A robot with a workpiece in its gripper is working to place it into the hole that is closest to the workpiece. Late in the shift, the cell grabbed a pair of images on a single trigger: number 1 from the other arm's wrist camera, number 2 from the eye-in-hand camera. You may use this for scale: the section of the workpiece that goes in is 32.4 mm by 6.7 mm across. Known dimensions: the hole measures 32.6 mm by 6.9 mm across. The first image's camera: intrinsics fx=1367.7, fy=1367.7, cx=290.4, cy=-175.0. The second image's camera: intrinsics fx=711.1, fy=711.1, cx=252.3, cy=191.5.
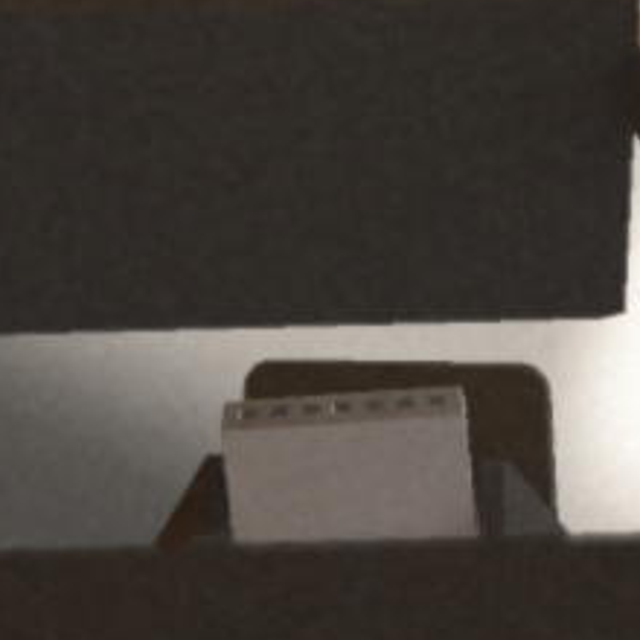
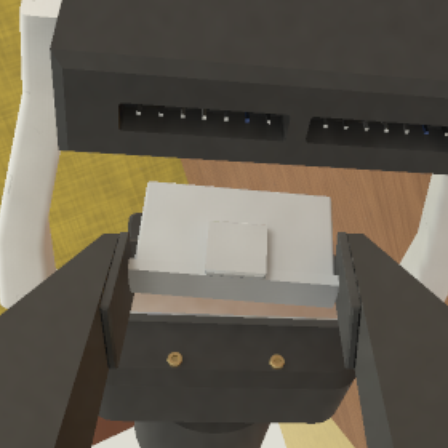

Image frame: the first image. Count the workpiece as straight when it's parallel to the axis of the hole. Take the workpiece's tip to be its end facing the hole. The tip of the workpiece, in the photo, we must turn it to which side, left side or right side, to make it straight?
right
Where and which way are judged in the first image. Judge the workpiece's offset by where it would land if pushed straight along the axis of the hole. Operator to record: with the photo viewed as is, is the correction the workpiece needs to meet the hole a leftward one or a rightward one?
Rightward
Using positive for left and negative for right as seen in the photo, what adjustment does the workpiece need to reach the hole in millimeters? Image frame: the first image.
-6.1 mm
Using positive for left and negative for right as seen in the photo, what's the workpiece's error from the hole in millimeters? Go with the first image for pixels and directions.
+6.1 mm
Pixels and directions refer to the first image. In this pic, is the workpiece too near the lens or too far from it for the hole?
Too near
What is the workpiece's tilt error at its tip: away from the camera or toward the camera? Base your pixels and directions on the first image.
The tip is off by 5.1° away from the camera.
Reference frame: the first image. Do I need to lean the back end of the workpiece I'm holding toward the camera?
No.
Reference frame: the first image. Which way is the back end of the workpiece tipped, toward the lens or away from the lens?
Toward the lens
